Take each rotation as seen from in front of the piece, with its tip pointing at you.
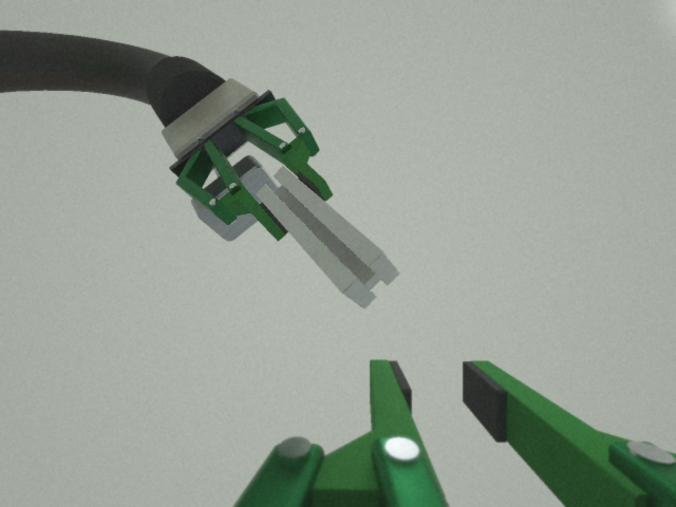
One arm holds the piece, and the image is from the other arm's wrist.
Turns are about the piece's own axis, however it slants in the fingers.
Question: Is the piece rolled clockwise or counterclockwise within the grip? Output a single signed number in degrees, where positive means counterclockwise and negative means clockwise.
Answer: +8
